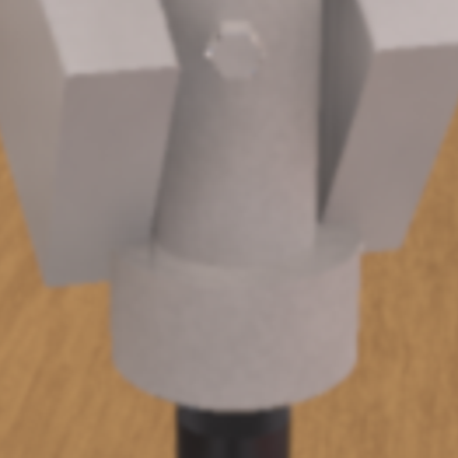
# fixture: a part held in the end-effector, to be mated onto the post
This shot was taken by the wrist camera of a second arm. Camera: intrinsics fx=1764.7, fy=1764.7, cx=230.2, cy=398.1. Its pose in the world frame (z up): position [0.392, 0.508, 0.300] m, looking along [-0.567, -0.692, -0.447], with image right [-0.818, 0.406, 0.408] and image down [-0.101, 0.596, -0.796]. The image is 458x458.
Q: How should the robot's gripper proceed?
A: It's lined up and straight, so guide it straight on.
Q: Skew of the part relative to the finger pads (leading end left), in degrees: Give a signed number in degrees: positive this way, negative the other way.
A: 0.0
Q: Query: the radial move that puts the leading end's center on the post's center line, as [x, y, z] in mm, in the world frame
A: [0.0, 0.0, 0.0]
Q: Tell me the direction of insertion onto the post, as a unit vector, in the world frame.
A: [-0.36, 0.19, -0.92]
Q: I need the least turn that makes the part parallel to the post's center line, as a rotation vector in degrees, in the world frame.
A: [0, 0, 0]
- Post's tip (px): (233, 393)
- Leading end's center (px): (233, 353)
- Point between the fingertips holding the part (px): (250, 171)
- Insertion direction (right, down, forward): [-0.01, 0.88, 0.48]
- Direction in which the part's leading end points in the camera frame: [-0.01, 0.88, 0.48]
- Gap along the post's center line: 3.4 mm
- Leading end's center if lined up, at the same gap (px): (234, 353)
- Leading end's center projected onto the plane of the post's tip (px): (233, 392)
